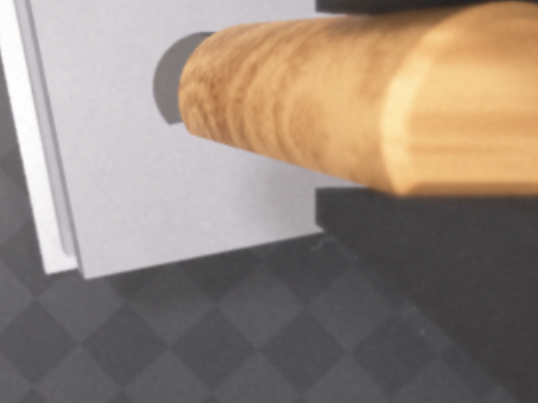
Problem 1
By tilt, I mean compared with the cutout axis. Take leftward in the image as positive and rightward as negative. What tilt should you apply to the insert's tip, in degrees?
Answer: -2°
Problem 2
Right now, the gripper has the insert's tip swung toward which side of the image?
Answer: Left
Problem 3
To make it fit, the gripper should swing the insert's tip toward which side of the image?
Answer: Right
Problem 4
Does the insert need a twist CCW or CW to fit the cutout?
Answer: It needs a 12° twist CCW.
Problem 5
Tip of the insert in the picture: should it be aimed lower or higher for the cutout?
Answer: lower
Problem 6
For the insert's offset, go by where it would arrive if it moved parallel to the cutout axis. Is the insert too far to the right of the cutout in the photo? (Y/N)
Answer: N
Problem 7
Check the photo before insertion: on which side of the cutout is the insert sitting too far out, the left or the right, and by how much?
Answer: The left, 5.7 mm
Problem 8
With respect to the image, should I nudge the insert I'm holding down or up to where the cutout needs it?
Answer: up
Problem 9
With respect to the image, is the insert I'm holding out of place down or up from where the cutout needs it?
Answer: down
